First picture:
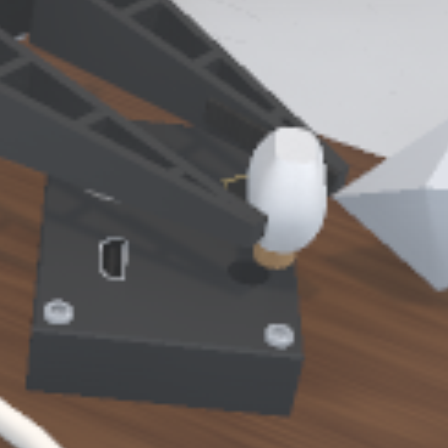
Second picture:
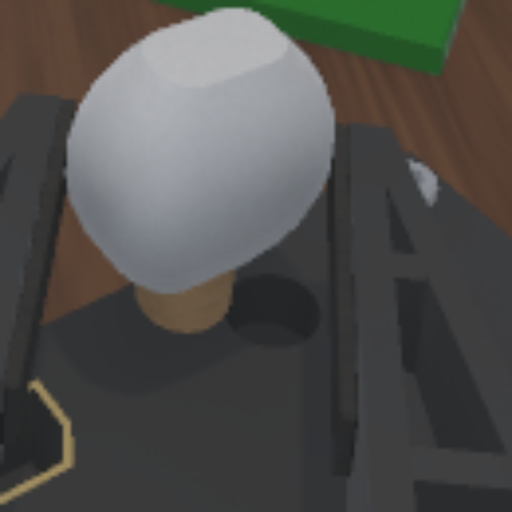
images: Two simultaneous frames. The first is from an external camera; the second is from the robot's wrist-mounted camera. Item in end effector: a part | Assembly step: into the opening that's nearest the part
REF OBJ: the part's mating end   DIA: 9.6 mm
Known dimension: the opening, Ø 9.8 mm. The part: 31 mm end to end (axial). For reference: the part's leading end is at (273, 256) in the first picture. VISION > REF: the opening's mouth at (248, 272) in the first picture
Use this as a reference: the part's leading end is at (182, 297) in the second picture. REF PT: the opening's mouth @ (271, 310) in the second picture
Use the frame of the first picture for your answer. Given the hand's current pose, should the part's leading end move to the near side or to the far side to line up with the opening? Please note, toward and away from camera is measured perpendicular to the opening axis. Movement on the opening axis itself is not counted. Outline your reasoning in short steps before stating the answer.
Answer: The first picture: leading end at (273, 256), opening at (248, 272)
The second picture: leading end at (182, 297), opening at (271, 310)
Let g be the gap along the axis, d the offset away from the first picture's camera, and s the offset to the right in the first picture
s ≈ 4.8 mm
In the first picture it looks 4.7 mm out along the axis: 0.82 g + 0.58 d = 4.7
In the second picture it looks 0.0 mm out along the axis: 0.72 g - 0.39 d + 0.58 s = 0.0
Solving: g = 0.3 mm, d = 7.7 mm
Final answer: Near side
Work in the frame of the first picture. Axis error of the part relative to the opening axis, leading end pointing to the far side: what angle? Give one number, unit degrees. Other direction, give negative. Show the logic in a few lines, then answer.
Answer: Leading end at (273, 256)
30 mm back along its center line: (294, 148)
If it were straight, that would be at (297, 146)
The difference has a component of 2.1 px to the near side
At about 2.37 px/mm, that's 2.1 / 2.37 = 0.9 mm
Its top leans asin(0.9 / 30) = 2° that way, so its leading end points to the far side
Final answer: 2
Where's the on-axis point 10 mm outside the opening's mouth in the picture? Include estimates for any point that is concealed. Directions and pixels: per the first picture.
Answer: (256, 236)
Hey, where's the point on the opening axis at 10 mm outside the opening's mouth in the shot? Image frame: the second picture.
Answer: (280, 232)
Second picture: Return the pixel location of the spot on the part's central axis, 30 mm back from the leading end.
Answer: (214, 54)
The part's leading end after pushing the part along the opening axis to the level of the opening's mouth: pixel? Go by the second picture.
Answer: (182, 299)
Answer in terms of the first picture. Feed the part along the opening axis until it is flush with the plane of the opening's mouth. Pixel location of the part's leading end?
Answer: (273, 257)
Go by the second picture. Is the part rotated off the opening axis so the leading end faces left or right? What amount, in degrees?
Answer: Left, 2°
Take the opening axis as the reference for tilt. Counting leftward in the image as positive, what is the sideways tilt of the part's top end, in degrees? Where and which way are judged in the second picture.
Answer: -2°
